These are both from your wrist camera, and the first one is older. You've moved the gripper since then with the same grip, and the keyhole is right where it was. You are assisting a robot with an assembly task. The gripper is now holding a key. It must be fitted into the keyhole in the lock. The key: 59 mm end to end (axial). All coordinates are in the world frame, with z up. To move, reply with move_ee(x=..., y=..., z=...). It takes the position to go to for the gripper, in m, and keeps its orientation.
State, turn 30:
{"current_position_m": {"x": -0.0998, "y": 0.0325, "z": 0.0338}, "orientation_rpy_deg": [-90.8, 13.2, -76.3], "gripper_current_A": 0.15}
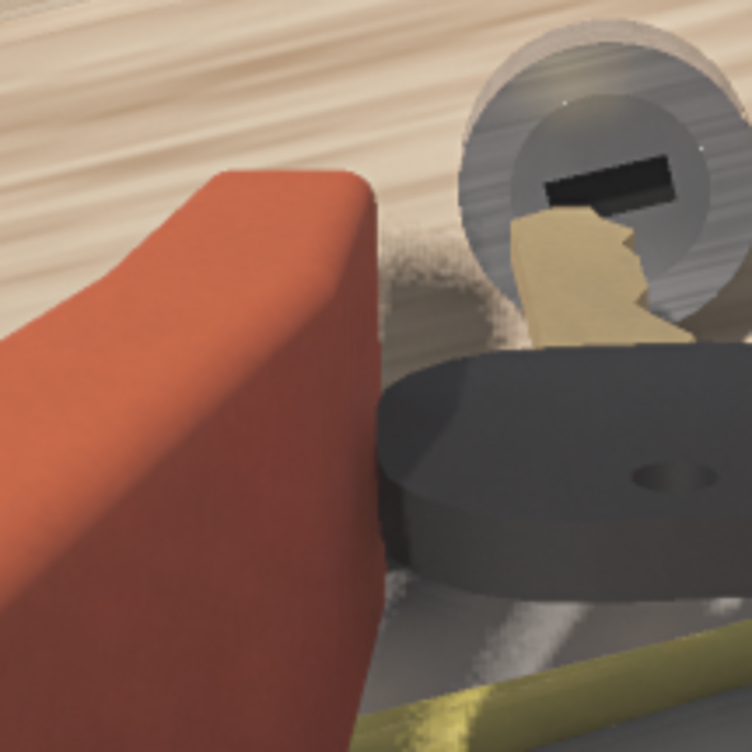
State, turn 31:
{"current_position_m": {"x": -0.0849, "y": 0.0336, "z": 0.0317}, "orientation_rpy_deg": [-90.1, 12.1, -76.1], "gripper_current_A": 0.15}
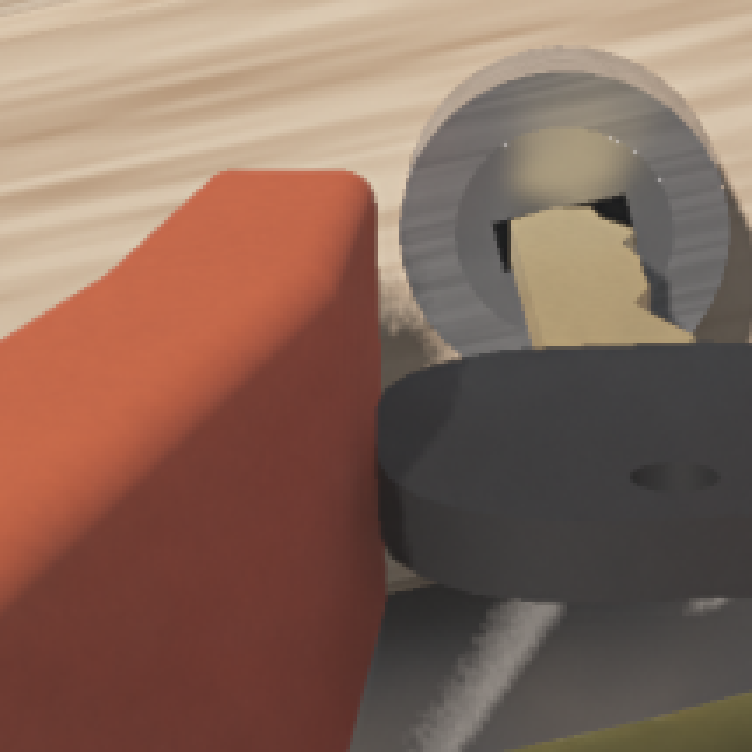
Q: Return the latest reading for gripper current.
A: 0.15 A

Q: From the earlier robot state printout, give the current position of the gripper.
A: {"x": -0.0849, "y": 0.0336, "z": 0.0317}
